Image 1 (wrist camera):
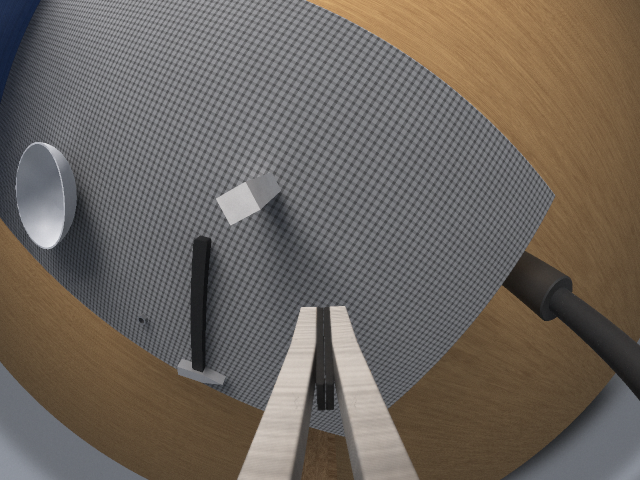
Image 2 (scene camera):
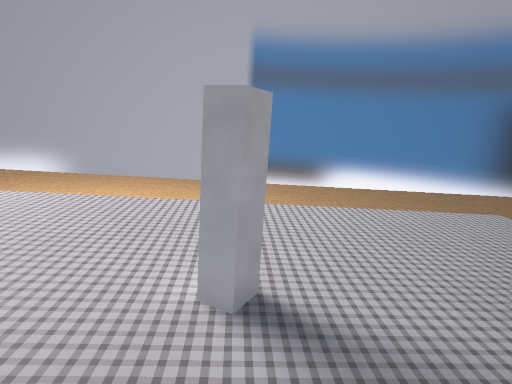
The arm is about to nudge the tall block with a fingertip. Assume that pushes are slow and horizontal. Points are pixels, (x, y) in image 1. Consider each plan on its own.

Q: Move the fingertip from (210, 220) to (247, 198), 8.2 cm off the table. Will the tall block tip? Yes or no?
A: Yes

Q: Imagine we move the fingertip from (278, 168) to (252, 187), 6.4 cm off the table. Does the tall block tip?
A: Yes.

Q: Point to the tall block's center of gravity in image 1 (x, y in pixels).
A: (254, 193)
